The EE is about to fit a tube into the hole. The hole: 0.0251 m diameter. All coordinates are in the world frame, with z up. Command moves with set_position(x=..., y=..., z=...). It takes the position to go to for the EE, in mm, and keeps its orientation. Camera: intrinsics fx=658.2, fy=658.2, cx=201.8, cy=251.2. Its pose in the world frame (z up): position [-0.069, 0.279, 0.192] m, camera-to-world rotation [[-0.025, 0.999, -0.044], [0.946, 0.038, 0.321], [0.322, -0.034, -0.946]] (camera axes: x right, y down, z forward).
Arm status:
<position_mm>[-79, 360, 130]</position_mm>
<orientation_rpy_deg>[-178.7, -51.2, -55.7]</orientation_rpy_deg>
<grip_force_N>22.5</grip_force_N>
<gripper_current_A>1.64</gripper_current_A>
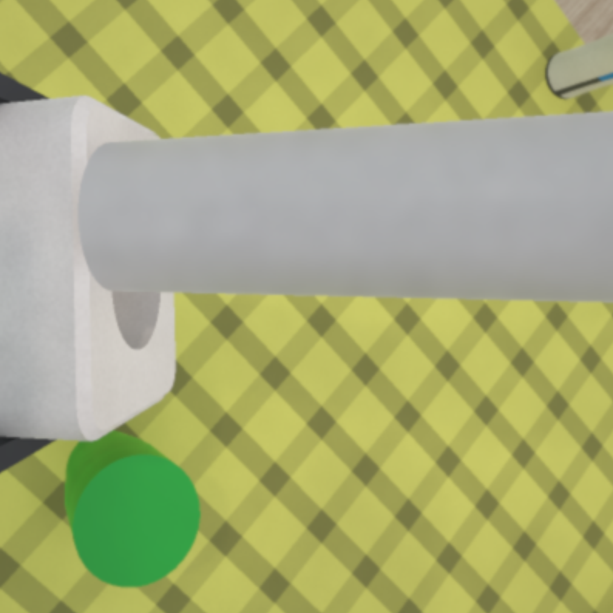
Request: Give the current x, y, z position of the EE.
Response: [-79, 360, 130]

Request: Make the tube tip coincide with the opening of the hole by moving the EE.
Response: set_position(x=-68, y=367, z=119)

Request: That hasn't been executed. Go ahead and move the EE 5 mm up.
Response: set_position(x=-79, y=360, z=135)
